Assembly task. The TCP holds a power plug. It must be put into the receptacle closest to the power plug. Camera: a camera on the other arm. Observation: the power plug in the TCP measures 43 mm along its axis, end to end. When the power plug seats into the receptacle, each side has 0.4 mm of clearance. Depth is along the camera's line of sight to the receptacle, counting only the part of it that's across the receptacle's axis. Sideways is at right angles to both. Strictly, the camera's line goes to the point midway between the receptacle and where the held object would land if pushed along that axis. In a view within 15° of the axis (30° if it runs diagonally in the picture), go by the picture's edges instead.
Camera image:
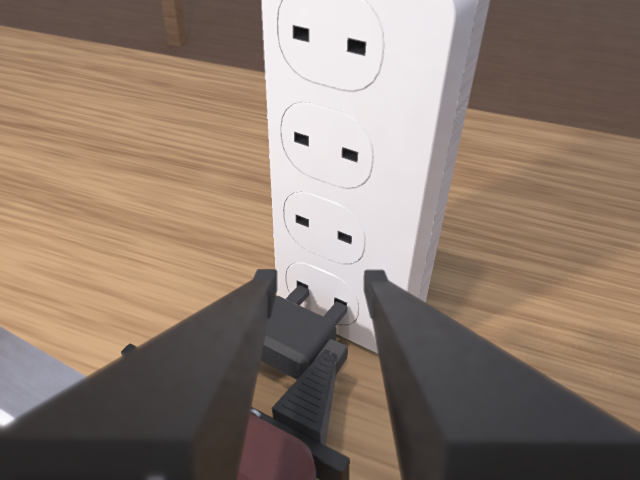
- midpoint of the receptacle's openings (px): (321, 294)
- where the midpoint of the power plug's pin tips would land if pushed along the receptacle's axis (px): (323, 296)
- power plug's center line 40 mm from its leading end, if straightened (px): (277, 353)
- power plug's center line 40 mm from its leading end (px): (274, 352)
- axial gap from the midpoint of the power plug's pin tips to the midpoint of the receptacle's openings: 0.6 mm
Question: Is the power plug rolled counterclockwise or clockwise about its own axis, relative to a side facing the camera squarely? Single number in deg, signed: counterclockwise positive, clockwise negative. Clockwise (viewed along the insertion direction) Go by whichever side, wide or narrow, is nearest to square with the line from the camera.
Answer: 28.5
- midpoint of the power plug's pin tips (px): (323, 297)
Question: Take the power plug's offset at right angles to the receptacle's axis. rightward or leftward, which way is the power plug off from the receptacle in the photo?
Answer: rightward
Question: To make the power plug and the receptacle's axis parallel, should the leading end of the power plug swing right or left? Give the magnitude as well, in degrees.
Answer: left, 1.6°
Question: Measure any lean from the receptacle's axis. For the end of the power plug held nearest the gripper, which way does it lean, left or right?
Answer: left
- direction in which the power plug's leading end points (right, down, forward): [0.54, -0.54, 0.65]
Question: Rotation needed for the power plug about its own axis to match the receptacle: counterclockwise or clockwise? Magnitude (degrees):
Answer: clockwise, 2.4°
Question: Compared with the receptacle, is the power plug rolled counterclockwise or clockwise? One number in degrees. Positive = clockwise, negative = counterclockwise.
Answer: -2.4
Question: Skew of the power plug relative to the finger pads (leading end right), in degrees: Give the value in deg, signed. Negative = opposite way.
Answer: 2.7
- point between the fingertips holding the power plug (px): (293, 328)
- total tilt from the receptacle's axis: 1.7°
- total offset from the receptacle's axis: 1.7 mm
